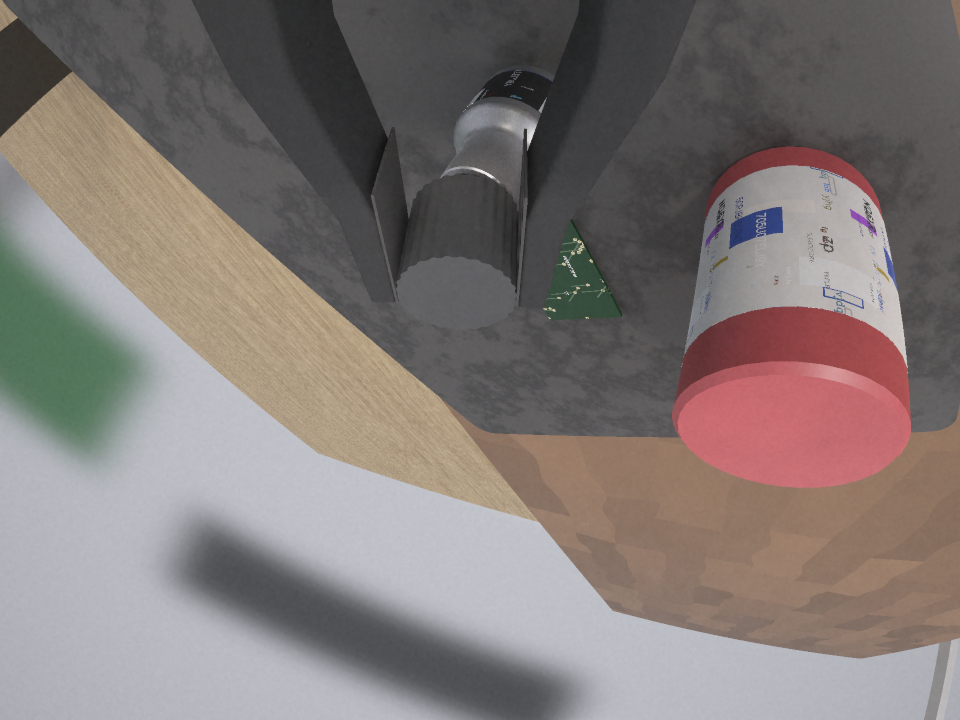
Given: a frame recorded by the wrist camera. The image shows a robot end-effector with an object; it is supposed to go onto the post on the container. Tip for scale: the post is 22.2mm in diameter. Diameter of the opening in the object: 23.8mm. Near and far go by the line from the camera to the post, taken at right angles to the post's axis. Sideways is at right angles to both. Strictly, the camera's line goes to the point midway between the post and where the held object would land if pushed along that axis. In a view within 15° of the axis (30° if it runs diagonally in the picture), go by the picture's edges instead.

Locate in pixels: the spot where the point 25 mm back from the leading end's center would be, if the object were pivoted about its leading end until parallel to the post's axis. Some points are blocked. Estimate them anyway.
x=425, y=282
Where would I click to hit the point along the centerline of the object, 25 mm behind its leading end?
x=457, y=287
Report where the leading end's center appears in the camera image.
x=464, y=214
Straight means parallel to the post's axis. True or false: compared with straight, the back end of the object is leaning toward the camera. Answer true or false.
true
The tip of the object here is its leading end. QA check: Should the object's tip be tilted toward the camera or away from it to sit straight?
The tip should be tilted 7.8° toward the camera.
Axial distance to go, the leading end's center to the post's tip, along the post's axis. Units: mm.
6.6 mm
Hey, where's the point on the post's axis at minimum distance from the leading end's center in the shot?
x=464, y=214
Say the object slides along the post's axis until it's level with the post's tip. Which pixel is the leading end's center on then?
x=474, y=199
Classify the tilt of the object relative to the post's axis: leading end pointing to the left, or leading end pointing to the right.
left
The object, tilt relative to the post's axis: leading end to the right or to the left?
left
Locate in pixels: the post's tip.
x=473, y=199
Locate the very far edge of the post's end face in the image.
x=461, y=219
